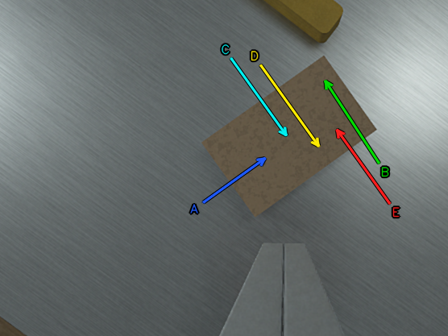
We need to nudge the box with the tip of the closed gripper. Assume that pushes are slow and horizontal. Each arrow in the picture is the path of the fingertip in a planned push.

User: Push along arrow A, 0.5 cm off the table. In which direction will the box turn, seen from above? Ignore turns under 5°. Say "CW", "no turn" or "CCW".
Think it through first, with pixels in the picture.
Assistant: The push goes from [203, 202] to [264, 158].
In the picture, it goes mostly right.
The center of mass is at [289, 138].
The push's line passes through the center of mass.
Pushing right, through the center of mass, slides it with almost no turn.
Answer: no turn
